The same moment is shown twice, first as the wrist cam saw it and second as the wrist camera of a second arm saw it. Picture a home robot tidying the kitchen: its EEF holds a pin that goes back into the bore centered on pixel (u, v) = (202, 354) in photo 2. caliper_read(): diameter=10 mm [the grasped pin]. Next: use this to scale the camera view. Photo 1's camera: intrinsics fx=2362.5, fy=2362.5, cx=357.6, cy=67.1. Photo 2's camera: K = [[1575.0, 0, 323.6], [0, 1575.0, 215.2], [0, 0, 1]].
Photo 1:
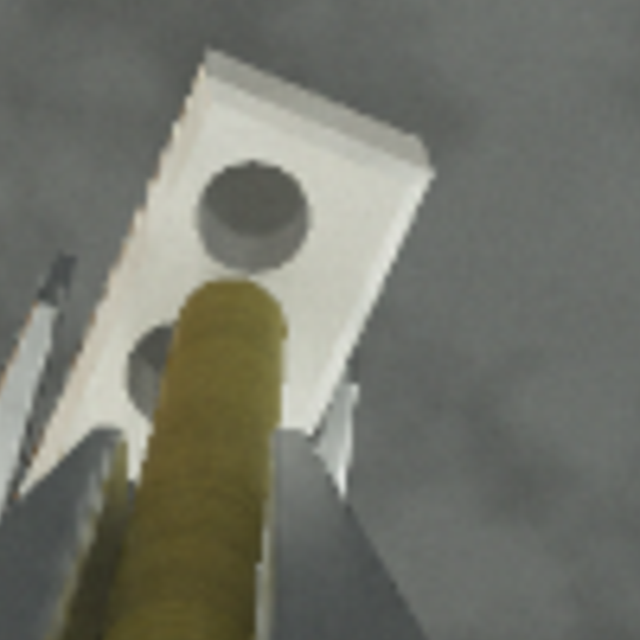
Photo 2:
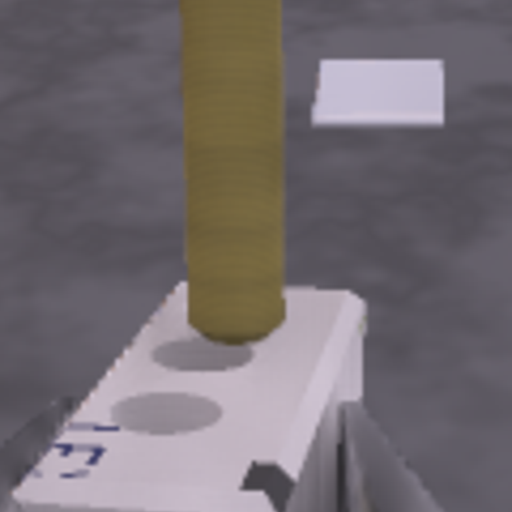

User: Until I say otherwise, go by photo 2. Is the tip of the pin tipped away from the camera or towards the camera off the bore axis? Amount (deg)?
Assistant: 1° away

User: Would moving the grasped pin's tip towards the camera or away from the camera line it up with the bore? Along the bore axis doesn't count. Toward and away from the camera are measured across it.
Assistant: towards

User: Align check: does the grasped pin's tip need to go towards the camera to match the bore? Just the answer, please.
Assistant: yes

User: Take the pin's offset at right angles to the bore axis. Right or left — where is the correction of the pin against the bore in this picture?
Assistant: Left

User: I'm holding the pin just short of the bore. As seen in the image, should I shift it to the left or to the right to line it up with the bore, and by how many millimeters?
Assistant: To the left, 3.5 mm
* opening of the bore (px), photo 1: (181, 376)
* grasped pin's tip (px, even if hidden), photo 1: (232, 325)
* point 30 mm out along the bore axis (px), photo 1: (165, 485)
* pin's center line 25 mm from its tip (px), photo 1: (218, 411)
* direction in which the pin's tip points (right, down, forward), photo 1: [-0.01, -0.17, 0.99]
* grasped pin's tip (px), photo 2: (236, 334)
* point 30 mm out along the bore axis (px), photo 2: (202, 55)
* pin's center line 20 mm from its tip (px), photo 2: (233, 145)
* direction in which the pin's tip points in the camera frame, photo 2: [0.00, 0.96, 0.26]
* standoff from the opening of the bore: 0.2 mm
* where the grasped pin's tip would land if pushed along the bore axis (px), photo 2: (236, 336)
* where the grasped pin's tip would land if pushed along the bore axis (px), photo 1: (232, 325)

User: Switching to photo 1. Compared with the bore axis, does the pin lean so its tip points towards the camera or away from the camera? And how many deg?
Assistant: 1° towards
